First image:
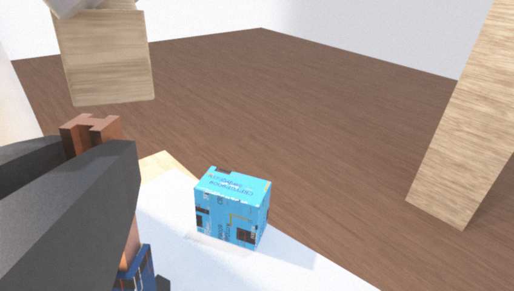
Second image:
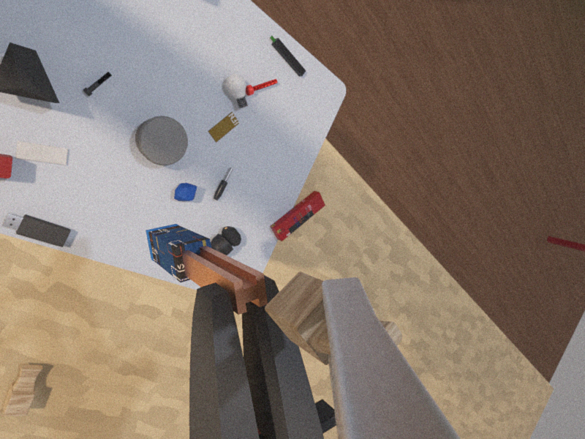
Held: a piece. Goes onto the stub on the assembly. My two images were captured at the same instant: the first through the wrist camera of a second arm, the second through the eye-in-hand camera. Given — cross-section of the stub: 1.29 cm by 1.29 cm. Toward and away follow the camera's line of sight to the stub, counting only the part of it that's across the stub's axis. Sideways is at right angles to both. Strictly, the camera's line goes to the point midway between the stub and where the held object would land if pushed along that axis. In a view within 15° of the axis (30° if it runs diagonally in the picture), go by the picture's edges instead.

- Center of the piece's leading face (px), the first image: [114, 94]
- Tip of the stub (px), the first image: [90, 121]
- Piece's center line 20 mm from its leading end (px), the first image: [100, 19]
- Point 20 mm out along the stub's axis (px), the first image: [77, 58]
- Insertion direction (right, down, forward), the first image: [-0.06, 0.89, 0.45]
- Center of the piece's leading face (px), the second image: [295, 306]
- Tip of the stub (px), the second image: [251, 293]
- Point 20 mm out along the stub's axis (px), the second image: [278, 310]
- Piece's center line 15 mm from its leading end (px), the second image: [318, 318]
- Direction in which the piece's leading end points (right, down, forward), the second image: [-0.53, -0.10, 0.84]
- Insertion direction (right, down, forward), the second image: [-0.56, -0.11, 0.82]
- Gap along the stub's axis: 11.6 mm
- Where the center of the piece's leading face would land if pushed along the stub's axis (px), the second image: [279, 297]
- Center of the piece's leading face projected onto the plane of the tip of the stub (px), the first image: [120, 131]
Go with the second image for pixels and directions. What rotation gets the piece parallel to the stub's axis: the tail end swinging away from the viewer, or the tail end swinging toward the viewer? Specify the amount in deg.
Away, 2°
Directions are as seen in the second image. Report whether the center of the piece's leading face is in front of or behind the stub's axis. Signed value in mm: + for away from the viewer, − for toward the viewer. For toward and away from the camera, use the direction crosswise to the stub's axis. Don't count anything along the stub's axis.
+12.8
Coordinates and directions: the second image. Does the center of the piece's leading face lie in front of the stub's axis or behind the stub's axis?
Behind
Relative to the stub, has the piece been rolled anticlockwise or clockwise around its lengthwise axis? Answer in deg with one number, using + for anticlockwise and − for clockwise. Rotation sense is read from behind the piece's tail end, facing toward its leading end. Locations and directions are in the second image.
+29
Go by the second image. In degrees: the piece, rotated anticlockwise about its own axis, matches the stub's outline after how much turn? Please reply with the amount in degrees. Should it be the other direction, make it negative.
-29
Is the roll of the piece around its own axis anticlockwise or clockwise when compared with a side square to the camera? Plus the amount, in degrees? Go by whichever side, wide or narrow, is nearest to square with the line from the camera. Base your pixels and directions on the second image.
Clockwise, 19°
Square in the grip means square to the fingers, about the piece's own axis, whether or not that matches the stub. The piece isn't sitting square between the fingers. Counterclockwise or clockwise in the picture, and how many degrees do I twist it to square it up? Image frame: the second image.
Clockwise, 29°
